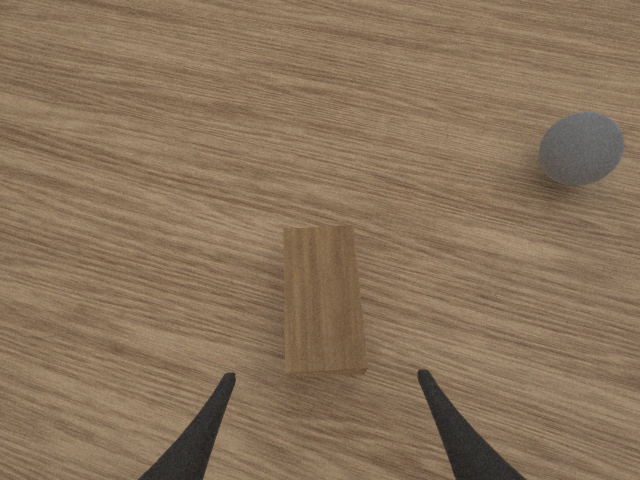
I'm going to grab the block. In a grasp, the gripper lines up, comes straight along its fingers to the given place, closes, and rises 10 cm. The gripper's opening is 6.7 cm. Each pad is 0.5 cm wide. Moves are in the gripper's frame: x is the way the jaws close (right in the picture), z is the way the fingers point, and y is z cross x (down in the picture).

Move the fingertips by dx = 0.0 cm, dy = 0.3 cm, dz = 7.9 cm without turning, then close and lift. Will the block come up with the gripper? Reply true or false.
true
